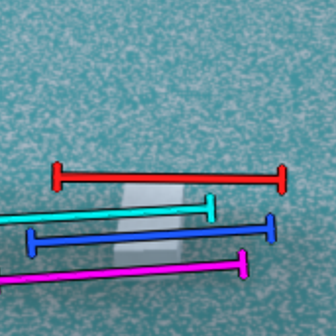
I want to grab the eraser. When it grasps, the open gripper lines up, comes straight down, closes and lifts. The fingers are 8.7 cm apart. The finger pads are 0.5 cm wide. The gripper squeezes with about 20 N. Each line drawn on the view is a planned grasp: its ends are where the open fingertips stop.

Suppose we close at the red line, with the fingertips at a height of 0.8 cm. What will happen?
The fingers miss it, and close on air.
